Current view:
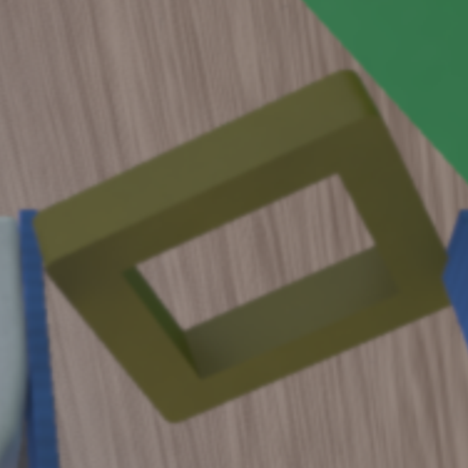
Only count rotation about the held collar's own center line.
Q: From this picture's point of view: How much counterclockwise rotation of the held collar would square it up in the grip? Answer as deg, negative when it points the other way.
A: -28
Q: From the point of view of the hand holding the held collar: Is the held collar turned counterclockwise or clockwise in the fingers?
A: Counterclockwise
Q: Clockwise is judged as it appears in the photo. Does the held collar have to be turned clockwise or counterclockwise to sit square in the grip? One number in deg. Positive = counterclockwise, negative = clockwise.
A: -28
